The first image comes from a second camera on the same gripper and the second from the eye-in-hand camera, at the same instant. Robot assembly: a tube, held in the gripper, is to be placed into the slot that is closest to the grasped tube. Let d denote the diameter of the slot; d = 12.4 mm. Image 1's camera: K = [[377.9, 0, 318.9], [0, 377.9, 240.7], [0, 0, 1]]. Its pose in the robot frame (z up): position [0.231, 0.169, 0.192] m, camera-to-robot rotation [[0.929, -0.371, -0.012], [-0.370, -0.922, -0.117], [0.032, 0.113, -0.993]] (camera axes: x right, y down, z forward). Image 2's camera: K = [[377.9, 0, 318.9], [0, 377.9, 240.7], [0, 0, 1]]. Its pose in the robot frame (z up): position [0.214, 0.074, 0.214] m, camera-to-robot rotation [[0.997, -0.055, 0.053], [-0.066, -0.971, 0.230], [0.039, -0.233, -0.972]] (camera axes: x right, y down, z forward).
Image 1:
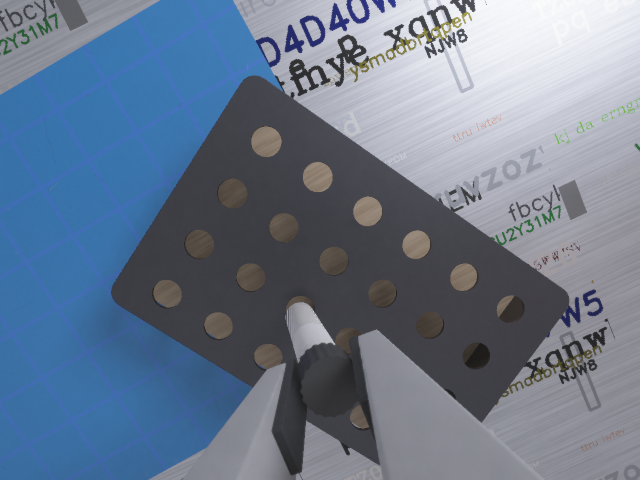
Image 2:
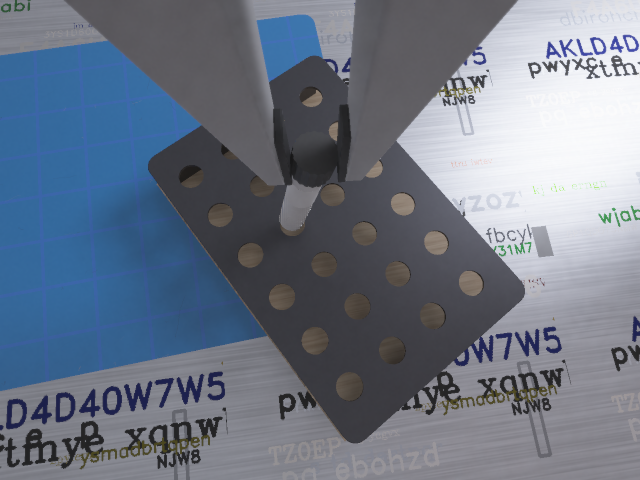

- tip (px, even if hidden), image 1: x=299, y=316
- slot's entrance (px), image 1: x=300, y=310
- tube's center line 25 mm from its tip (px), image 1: x=307, y=334
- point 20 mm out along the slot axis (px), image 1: x=299, y=325
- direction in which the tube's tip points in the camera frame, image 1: [-0.16, -0.05, 0.99]
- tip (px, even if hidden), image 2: x=291, y=219
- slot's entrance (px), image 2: x=292, y=223
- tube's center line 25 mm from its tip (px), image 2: x=298, y=200
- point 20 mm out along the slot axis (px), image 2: x=291, y=211
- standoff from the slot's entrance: 7.9 mm
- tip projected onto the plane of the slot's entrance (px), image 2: x=292, y=224
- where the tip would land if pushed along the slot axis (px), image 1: x=300, y=310
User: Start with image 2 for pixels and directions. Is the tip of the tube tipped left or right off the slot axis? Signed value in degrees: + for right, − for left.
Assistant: -8.3
